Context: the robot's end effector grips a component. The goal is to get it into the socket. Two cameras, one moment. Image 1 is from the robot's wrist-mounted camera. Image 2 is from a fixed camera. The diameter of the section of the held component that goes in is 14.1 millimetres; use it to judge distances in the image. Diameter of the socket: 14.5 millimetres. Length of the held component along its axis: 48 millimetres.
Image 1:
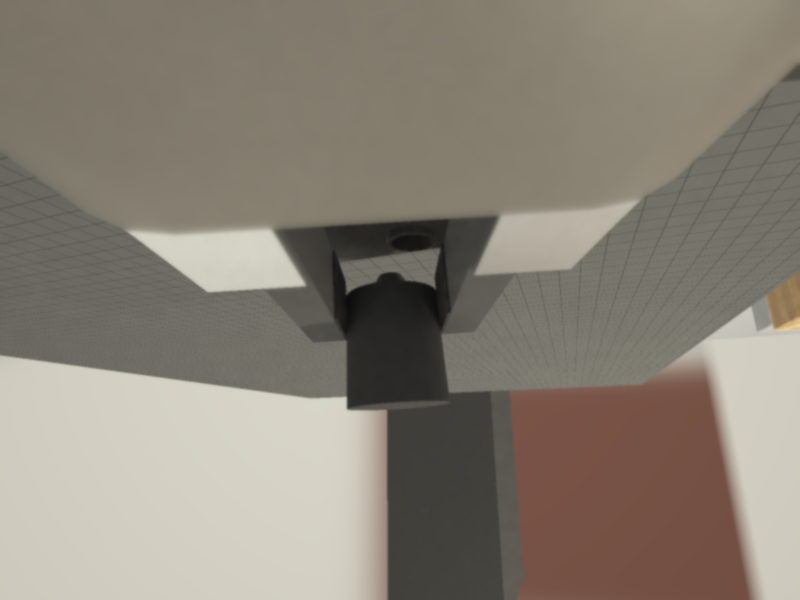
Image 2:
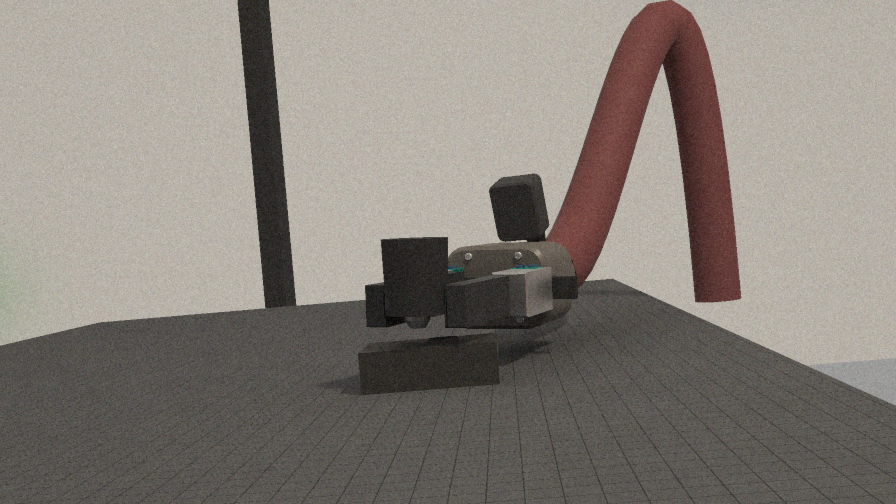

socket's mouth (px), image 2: (442, 337)
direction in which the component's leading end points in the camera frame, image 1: [-0.07, -0.96, 0.28]
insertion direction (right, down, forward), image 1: [-0.01, -0.96, 0.28]
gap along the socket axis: 7.5 mm
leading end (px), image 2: (417, 327)
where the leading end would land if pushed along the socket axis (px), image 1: (389, 257)
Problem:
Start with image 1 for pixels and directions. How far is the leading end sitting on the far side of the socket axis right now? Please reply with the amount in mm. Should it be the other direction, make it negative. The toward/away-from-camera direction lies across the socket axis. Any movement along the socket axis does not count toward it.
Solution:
13.4
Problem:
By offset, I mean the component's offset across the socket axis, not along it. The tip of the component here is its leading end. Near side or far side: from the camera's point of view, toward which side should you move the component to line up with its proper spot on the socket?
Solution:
Near side
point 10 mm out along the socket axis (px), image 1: (412, 269)
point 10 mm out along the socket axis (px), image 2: (440, 319)
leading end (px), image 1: (390, 275)
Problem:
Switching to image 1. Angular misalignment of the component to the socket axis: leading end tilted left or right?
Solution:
left
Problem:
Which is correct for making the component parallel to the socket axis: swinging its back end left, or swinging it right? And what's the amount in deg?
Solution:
left, 3°
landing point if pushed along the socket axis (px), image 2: (419, 341)
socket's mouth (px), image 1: (411, 243)
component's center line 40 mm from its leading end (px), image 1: (396, 381)
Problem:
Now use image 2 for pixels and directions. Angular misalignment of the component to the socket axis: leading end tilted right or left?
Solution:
left
